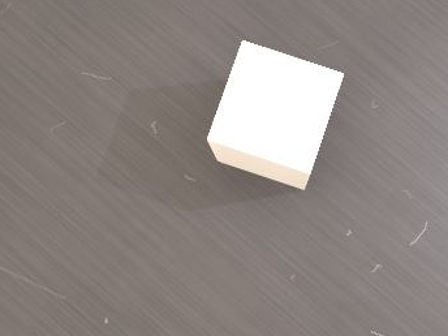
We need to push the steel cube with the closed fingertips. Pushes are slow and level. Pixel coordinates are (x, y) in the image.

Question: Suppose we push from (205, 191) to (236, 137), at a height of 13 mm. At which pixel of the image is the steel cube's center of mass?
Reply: (275, 120)

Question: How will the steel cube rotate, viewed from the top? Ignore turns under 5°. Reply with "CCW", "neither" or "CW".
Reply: CW
